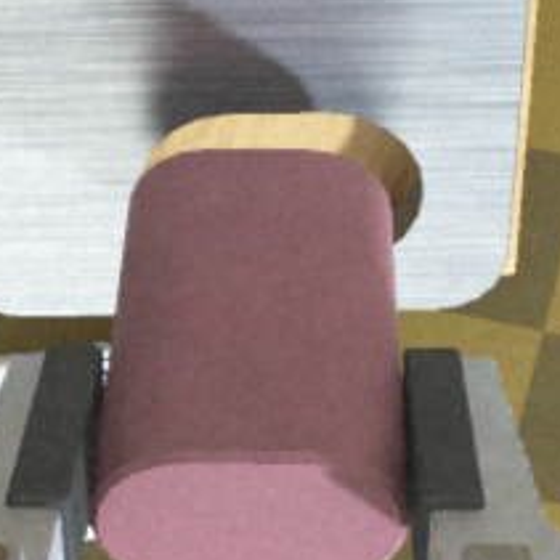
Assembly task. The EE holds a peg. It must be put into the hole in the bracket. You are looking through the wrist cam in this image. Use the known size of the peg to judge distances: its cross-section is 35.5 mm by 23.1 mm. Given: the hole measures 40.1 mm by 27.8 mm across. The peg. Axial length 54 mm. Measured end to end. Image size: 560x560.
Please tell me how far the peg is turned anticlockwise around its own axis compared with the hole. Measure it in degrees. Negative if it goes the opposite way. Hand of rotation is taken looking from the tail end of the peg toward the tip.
-2
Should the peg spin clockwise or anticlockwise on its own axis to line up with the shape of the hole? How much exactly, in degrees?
Anticlockwise, 2 degrees
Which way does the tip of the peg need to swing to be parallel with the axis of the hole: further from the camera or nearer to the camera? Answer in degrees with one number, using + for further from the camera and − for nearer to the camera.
0
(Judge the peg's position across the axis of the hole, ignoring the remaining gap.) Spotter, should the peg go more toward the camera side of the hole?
No
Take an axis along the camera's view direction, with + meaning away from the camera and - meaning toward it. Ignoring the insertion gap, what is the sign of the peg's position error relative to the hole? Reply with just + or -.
-
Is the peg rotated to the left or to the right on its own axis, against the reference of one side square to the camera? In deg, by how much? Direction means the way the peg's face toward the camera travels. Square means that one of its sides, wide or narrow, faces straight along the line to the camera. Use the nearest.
Left, 2 degrees
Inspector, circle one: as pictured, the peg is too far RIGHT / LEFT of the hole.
Left
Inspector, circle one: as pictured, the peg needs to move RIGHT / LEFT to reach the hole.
Right
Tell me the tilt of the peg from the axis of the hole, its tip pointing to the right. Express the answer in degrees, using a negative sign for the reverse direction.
0
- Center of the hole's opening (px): (281, 194)
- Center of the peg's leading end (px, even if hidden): (259, 213)
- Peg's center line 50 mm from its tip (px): (250, 497)
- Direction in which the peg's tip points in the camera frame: [-0.01, -0.68, 0.73]
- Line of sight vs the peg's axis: 39 degrees
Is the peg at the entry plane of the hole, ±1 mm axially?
No
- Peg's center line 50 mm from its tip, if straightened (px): (250, 495)
